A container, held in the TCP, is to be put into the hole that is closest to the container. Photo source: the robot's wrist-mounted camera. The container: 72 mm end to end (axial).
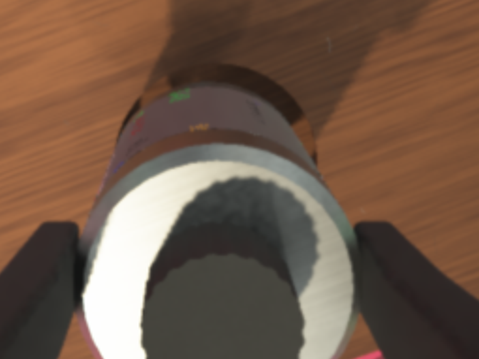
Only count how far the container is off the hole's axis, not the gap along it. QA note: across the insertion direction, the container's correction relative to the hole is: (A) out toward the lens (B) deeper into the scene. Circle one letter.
B
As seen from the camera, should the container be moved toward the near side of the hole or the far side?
far
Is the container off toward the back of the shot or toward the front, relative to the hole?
Toward the front
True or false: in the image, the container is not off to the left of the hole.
False
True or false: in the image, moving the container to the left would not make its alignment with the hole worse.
False
